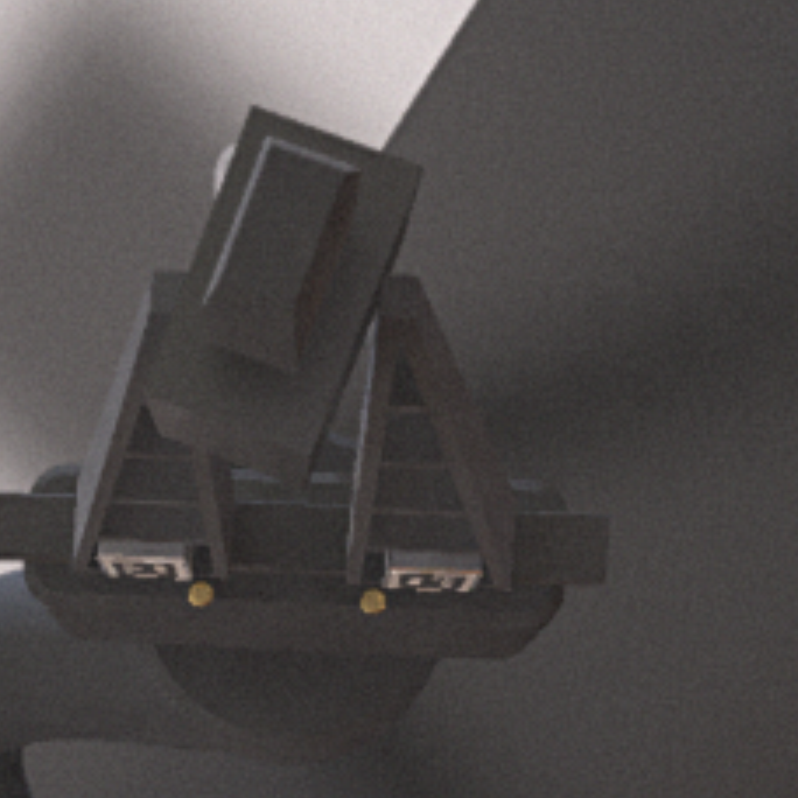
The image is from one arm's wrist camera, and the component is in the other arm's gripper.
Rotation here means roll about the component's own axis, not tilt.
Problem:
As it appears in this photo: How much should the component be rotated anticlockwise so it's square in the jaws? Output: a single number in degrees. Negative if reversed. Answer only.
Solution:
18
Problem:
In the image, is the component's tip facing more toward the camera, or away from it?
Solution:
Toward
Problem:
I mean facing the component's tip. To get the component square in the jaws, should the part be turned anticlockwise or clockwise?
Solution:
Anticlockwise
